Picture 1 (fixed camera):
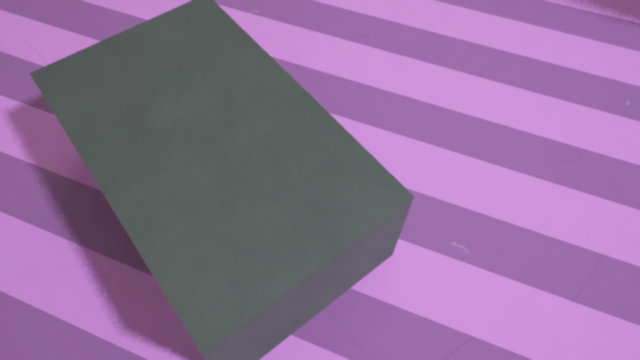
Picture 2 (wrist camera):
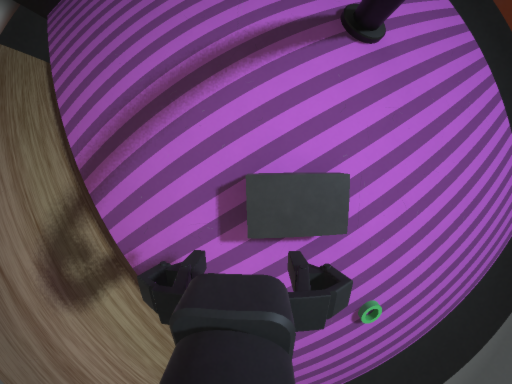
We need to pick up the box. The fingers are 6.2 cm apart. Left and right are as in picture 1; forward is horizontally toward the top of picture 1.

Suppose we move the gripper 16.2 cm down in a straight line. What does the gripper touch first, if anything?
The box
